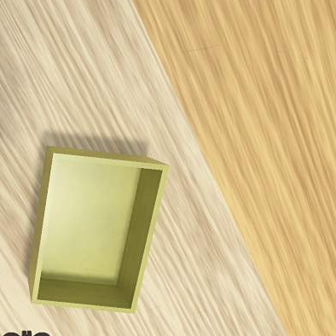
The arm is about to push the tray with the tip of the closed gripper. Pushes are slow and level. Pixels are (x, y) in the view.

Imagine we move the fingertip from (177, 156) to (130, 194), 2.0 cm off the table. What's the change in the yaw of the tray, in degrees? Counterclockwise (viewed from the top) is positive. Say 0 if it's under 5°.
16
